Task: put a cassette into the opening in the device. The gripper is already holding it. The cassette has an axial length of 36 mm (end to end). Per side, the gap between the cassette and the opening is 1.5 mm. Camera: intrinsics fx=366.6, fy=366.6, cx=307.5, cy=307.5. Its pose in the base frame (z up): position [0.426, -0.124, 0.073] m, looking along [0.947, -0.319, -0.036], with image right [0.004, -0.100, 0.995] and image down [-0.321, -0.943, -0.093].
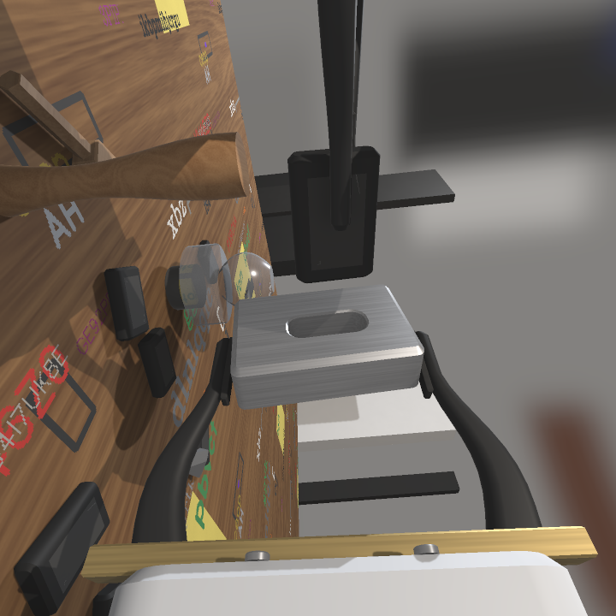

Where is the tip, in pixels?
x=334, y=275
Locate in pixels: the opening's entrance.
x=327, y=323
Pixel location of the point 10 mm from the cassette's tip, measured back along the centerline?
x=334, y=245
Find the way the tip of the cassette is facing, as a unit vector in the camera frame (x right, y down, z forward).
[0.04, 0.82, 0.57]
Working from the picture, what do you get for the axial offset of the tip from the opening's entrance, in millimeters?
17.6 mm
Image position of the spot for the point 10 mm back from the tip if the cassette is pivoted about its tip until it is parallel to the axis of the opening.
x=334, y=245
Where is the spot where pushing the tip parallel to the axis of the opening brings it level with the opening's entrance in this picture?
x=334, y=321
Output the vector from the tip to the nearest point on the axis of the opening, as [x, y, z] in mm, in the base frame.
[-0.5, 0.0, -2.4]
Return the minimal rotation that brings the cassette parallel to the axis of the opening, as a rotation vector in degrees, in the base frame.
[0, 0, 0]
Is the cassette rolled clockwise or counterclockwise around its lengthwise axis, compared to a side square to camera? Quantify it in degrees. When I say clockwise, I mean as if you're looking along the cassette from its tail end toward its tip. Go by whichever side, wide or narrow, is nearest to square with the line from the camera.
counterclockwise, 12°
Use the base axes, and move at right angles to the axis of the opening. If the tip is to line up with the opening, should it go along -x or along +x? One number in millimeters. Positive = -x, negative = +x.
0.5
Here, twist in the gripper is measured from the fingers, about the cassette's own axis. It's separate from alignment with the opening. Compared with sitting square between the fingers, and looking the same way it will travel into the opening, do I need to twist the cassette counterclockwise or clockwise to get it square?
clockwise
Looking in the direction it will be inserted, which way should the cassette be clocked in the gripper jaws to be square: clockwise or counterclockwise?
Clockwise
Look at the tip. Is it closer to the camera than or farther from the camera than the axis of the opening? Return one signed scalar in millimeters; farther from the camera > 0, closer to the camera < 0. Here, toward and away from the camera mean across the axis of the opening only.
0.6
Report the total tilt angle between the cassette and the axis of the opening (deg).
0°
